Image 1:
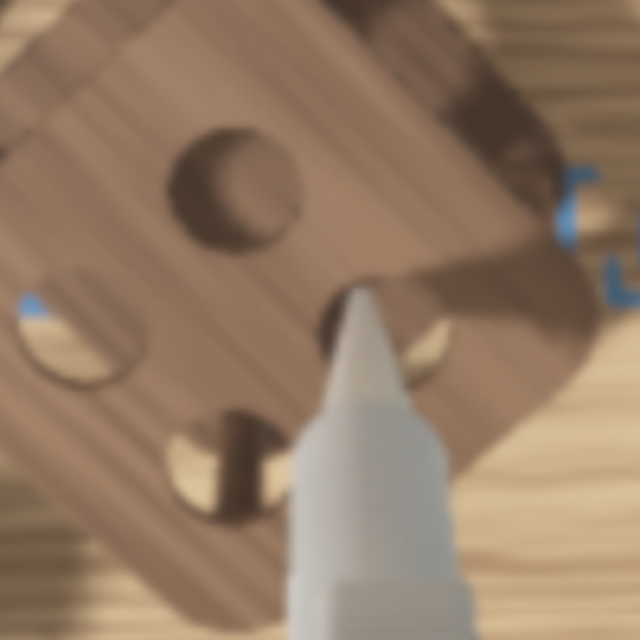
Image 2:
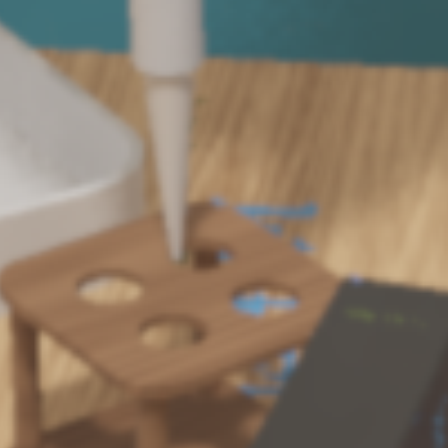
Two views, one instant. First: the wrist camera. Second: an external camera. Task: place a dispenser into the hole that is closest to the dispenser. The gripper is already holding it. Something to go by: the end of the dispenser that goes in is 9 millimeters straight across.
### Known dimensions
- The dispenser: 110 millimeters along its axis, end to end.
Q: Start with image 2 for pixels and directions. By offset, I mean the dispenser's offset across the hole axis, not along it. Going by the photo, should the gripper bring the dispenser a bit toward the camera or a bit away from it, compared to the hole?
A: A bit away from the camera, 1.4 mm.
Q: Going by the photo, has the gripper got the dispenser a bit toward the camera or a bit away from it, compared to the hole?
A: A bit toward the camera, 1.4 mm.
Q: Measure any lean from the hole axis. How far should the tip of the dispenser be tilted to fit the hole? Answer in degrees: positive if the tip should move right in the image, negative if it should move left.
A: -2°
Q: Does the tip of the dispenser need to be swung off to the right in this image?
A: No.
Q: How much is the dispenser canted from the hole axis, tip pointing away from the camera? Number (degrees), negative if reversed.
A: 0
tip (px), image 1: [361, 296]
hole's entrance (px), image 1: [383, 336]
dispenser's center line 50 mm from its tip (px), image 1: [372, 546]
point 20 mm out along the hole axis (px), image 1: [388, 433]
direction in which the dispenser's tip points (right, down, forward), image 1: [-0.02, -0.34, 0.94]
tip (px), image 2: [176, 257]
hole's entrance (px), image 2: [200, 254]
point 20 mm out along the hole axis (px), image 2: [199, 150]
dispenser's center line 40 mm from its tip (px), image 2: [167, 44]
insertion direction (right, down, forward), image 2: [-0.01, 0.89, 0.46]
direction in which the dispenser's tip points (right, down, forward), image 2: [0.02, 0.89, 0.46]
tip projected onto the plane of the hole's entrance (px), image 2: [176, 258]
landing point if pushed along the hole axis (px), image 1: [361, 295]
